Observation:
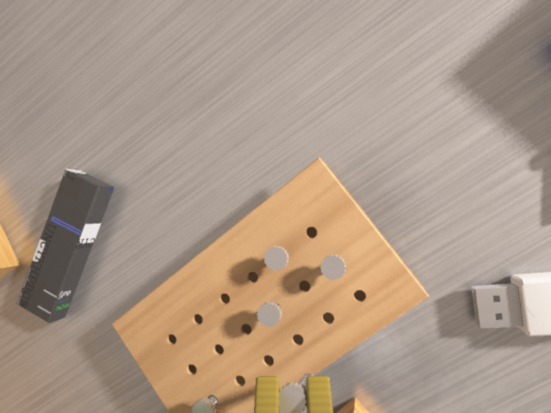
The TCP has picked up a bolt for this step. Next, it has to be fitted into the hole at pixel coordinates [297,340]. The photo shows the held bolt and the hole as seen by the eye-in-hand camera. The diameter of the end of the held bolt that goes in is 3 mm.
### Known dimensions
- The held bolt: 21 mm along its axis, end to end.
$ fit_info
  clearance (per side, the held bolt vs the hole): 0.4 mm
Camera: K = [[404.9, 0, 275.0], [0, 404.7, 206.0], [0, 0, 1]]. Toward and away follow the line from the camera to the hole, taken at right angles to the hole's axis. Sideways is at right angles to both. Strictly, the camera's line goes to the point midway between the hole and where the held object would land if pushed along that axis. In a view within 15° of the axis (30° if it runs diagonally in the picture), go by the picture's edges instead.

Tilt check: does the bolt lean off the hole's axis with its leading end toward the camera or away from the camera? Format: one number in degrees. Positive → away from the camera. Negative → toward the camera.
6

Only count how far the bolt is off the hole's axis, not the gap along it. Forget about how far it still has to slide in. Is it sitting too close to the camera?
No

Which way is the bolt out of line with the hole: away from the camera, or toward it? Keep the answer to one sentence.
It is out of line away from the camera.

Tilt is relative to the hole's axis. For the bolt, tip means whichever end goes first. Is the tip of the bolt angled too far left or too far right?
Too far right
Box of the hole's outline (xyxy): [291, 334, 303, 346]
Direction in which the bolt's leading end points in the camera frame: [0.28, 0.14, 0.95]
